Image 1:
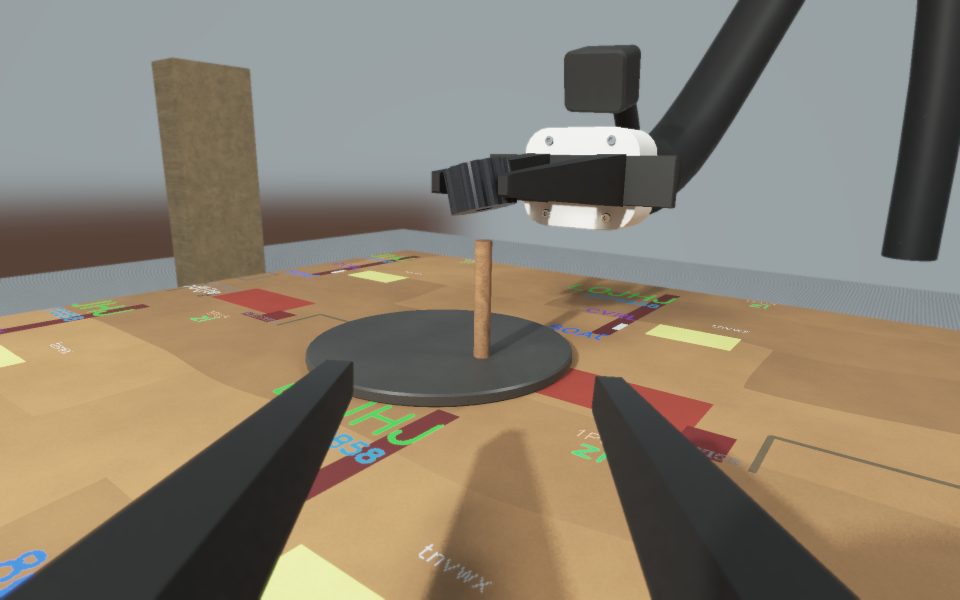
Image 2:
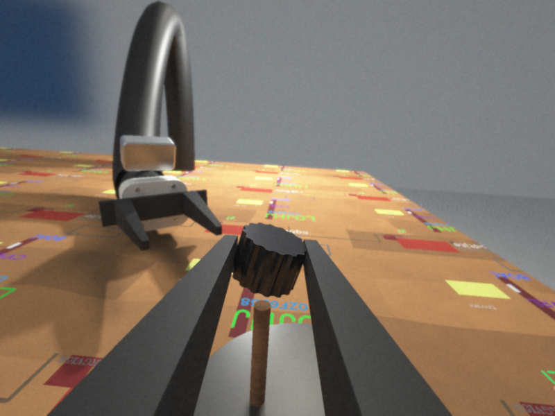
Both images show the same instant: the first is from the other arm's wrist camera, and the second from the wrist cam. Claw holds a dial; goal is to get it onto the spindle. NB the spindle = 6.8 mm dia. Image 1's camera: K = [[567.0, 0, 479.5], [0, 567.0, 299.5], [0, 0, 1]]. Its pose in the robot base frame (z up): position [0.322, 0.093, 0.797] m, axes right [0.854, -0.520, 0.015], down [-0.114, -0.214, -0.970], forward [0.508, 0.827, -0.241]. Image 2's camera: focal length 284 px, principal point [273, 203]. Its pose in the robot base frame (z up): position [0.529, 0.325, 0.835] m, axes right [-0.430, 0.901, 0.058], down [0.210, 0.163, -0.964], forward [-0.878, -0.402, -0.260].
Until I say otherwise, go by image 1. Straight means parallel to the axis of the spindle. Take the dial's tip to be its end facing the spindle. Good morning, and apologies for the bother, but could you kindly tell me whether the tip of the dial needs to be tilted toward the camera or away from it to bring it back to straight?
Away

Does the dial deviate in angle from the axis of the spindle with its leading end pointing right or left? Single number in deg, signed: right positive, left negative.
12

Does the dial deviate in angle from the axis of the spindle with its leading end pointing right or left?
right
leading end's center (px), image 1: [484, 209]
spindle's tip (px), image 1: [483, 240]
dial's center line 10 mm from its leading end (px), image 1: [479, 183]
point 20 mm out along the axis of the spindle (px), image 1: [484, 189]
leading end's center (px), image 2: [262, 276]
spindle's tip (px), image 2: [262, 305]
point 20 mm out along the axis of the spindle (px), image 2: [264, 259]
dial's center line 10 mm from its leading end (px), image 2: [270, 254]
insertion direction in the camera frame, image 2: [-0.06, 0.96, 0.26]
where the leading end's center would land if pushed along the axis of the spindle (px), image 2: [260, 303]
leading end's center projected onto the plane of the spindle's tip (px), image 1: [483, 241]

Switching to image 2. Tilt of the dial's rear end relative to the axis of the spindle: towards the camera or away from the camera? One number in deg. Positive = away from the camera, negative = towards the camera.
-1
